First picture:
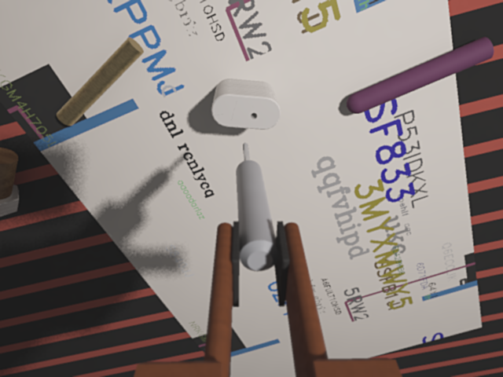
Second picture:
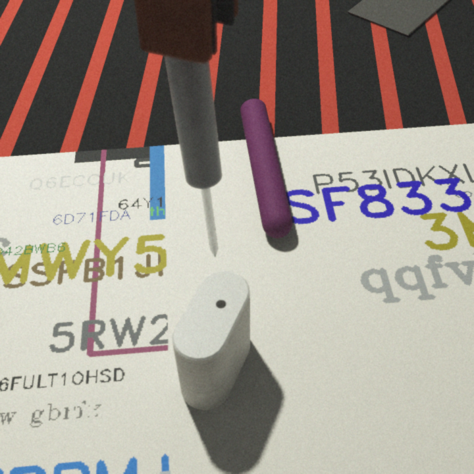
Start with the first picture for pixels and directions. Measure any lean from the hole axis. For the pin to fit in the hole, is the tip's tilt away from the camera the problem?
Yes

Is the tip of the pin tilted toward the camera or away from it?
away

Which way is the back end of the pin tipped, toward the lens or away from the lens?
Toward the lens

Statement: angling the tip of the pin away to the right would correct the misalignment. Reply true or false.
true

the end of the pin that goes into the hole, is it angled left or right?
left

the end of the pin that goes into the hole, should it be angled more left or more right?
right

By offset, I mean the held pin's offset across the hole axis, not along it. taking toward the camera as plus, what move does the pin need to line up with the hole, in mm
+1 mm

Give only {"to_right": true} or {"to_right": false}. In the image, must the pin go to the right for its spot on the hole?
{"to_right": true}
